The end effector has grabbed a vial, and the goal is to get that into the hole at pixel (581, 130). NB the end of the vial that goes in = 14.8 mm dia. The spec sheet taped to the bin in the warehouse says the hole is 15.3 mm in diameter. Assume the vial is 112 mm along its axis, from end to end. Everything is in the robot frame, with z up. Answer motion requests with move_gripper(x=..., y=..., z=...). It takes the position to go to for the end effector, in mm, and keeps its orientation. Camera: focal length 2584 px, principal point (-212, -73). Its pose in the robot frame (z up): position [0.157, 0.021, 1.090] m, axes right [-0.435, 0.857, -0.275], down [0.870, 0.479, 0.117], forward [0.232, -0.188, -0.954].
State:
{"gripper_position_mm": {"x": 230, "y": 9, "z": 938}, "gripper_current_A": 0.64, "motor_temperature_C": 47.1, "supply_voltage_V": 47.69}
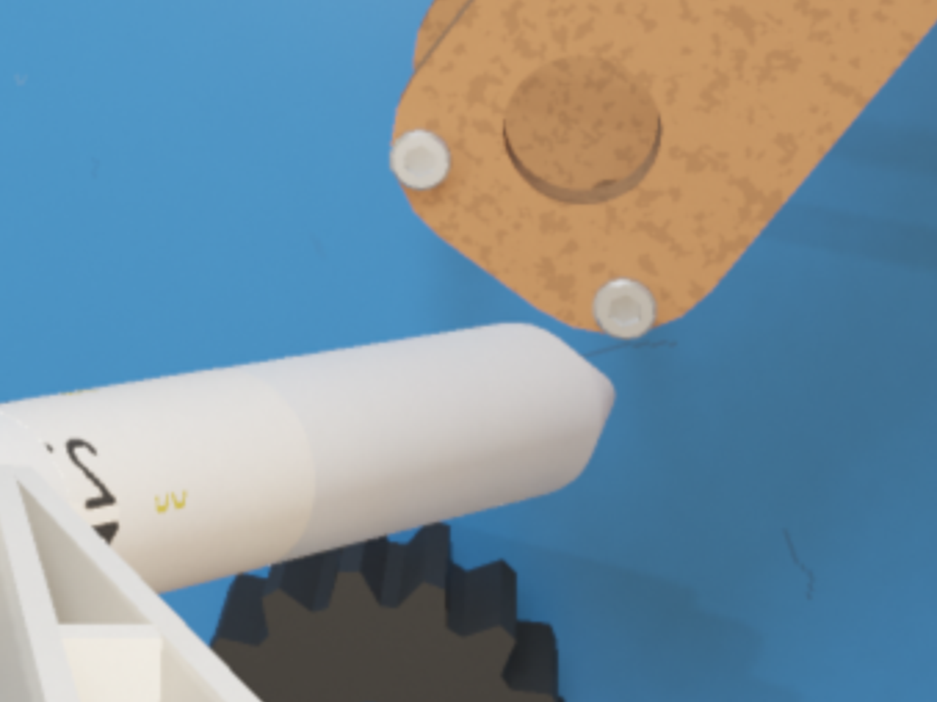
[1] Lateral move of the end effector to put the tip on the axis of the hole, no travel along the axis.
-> move_gripper(x=215, y=0, z=938)
